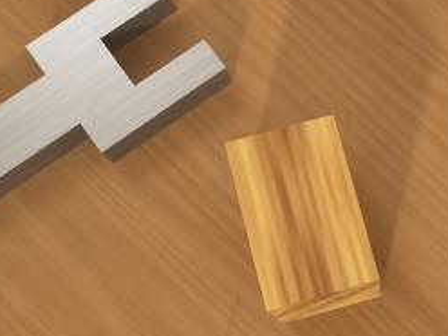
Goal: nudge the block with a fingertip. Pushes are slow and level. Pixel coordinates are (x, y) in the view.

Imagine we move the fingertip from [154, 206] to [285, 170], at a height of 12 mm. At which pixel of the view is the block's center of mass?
[307, 224]

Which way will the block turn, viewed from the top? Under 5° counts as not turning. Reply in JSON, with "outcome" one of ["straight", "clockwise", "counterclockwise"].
{"outcome": "clockwise"}
